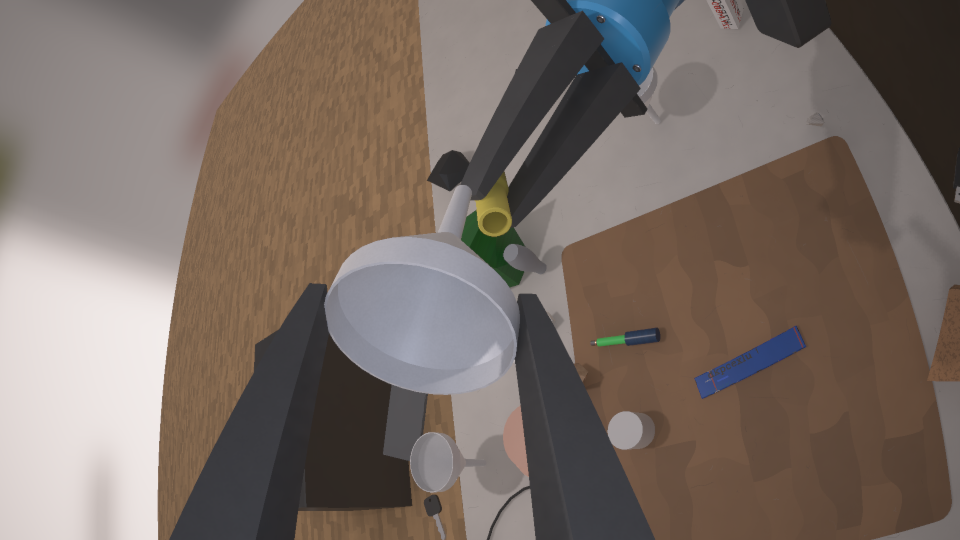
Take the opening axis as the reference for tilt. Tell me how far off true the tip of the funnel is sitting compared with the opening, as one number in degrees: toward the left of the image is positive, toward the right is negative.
-12.4°
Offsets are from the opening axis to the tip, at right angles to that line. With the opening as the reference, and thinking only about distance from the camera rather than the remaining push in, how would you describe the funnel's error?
Closer to the camera than the target
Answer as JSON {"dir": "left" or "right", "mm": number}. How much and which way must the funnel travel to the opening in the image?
{"dir": "right", "mm": 11}
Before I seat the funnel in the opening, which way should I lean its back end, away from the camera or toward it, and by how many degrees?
Toward the camera, by 3.4 degrees.
